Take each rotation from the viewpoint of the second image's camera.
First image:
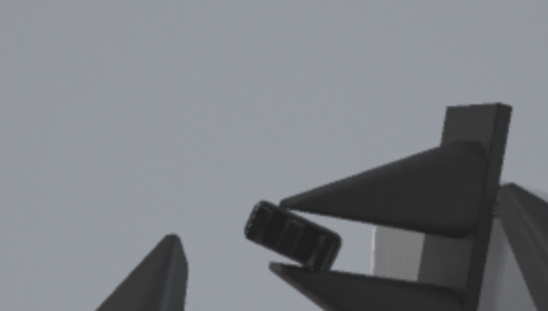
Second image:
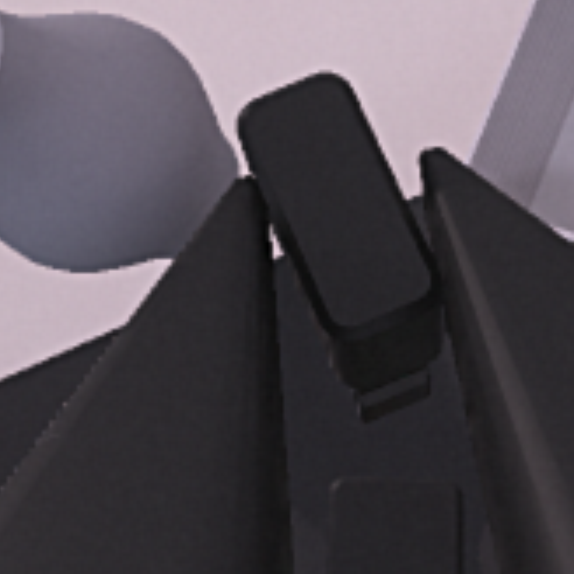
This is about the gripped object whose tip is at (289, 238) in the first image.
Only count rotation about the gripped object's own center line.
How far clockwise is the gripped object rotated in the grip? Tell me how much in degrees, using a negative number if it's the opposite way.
-15
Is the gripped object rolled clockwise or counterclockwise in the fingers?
Counterclockwise
